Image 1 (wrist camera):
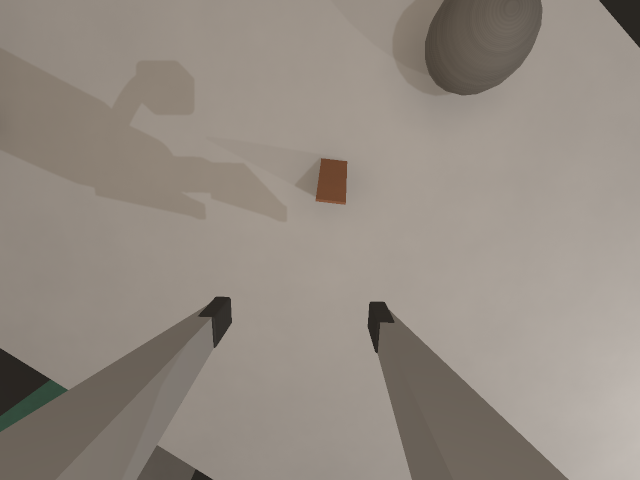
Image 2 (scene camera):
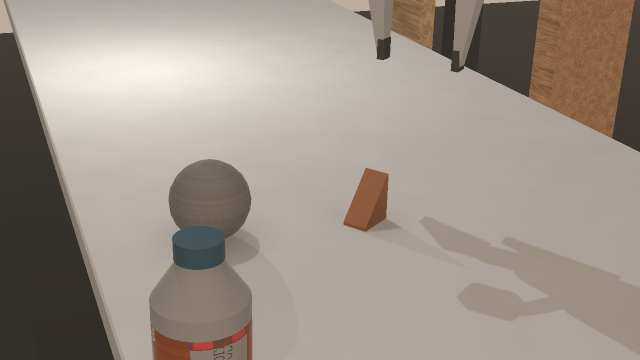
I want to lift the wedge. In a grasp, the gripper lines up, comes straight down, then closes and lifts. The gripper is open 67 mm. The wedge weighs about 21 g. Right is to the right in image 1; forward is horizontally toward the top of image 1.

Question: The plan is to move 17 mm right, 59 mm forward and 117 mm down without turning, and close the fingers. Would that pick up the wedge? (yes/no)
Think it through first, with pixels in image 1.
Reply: Open fingertips: (292, 184) and (368, 186)
Their height above the table: 24 mm
Way in: clear.
The fingers overlap it by 16 mm from their tips.
Width at the pads: 24 mm
Once gripped, the pads press on it head-on.
Weight: about 21 g
Center of mass: (331, 185), 1 mm horizontally from the middle of where it's gripped
The pads can hold that.
Answer: yes
